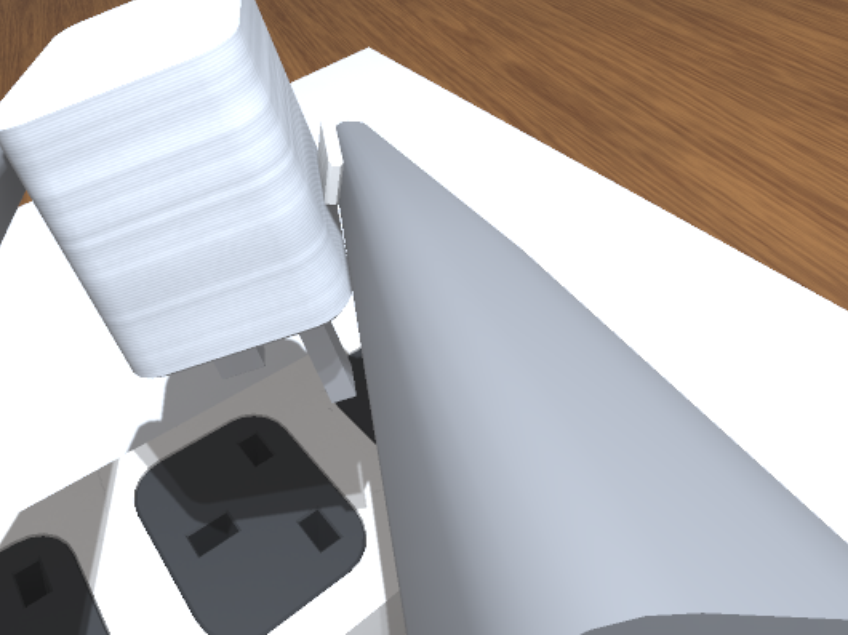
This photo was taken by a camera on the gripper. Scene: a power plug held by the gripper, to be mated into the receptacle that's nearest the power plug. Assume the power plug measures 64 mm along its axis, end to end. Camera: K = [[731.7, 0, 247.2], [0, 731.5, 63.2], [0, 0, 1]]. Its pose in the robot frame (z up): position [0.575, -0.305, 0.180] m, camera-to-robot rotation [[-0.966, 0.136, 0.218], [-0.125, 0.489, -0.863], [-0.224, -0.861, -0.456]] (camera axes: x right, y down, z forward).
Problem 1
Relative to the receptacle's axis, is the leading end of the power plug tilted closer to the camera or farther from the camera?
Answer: closer
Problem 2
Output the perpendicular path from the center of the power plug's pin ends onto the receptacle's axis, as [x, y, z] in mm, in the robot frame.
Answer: [9.0, -0.2, 1.4]
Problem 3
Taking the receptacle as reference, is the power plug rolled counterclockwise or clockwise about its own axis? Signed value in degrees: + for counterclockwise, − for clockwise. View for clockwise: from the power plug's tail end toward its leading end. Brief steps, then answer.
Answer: Across its leading end, its midline runs from (224, 373) to (347, 334)
Matched to the receptacle, that would run from (232, 397) to (333, 312)
So it's rolled about 33° clockwise
=> -33
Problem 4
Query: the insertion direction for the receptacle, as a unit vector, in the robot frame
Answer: [0.15, 0.13, -0.98]
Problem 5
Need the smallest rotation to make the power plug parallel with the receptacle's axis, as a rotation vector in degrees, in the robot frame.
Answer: [2, -19, -2]
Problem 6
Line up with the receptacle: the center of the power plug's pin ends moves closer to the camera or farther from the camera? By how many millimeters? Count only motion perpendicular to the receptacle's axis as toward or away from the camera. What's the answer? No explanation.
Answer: farther, 1.7 mm
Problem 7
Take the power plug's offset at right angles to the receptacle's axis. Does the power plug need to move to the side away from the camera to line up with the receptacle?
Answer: Yes
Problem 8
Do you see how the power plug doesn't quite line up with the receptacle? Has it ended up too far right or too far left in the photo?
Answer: It's ended up too far right.
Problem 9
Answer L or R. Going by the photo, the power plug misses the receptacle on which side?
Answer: R
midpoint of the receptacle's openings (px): (246, 511)
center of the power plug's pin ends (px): (284, 353)
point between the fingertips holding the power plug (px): (191, 132)
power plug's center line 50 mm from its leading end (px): (165, 110)
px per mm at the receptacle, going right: 5.1
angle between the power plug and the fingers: 91 deg
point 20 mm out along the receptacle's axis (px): (240, 435)
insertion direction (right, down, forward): [0.05, 0.93, 0.36]
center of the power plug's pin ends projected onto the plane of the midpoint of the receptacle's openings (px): (292, 516)
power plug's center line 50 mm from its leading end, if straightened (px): (272, 91)
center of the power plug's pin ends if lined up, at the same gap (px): (233, 350)
